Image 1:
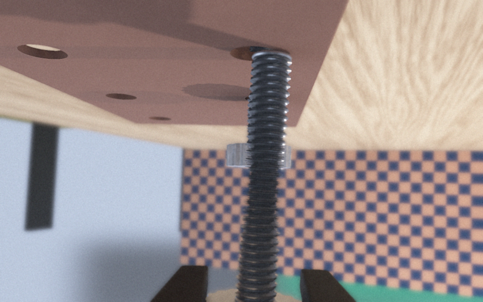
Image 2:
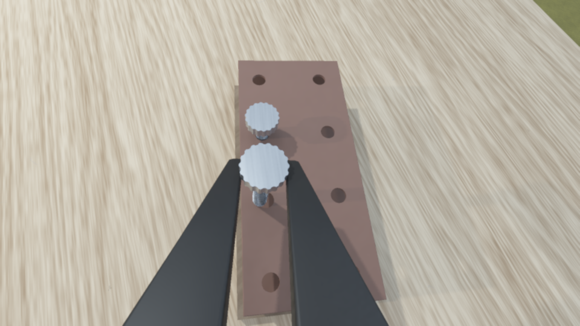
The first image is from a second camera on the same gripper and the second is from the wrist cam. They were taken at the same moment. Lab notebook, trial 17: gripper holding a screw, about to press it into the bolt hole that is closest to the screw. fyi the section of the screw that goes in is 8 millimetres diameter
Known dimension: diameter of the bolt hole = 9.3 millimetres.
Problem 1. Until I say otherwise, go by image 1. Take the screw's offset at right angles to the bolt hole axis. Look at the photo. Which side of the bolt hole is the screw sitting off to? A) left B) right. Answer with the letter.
B

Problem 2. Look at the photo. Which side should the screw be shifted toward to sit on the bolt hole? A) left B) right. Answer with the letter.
A

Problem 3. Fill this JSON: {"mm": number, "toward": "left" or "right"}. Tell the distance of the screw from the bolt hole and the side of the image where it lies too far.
{"mm": 3.5, "toward": "right"}

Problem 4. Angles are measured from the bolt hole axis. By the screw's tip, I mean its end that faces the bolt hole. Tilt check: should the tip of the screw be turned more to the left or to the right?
left

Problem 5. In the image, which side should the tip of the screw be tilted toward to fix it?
Left

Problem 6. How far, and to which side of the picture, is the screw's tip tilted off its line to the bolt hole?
2° to the right
